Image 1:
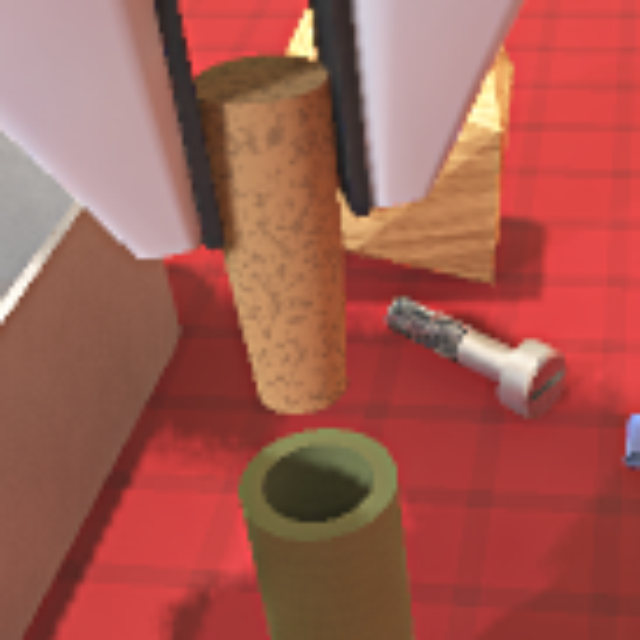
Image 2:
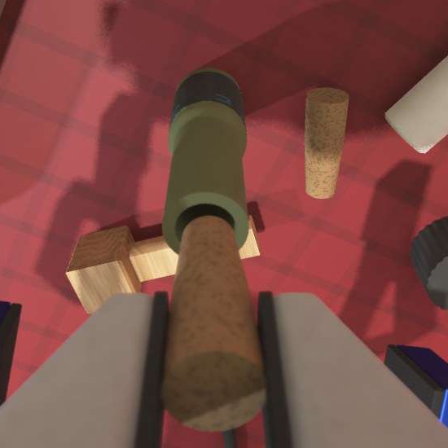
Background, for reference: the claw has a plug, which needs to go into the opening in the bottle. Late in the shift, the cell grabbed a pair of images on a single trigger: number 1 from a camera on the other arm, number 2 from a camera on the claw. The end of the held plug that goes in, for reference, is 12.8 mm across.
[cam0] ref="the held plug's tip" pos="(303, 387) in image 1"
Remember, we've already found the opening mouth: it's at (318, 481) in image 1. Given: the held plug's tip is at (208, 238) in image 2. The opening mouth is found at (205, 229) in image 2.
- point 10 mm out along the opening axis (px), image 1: (307, 417)
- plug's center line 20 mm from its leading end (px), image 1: (280, 229)
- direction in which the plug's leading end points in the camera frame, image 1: [0.06, 0.81, 0.58]
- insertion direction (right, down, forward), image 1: [0.06, 0.75, 0.66]
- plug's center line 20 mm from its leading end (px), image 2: (211, 308)
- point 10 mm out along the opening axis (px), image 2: (204, 259)
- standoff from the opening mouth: 10 mm
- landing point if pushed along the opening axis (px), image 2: (208, 209)
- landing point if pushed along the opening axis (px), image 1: (313, 452)
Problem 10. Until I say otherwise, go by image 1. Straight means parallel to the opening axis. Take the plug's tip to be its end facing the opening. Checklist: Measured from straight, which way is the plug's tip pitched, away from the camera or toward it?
The tip is pitched 6° toward the camera.
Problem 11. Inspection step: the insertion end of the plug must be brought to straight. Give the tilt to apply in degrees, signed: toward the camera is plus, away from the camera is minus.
-6°
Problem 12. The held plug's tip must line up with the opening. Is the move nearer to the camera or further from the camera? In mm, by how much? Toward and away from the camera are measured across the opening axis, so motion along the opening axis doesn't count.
nearer, 5 mm
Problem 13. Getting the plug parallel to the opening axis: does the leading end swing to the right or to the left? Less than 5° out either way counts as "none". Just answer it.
none
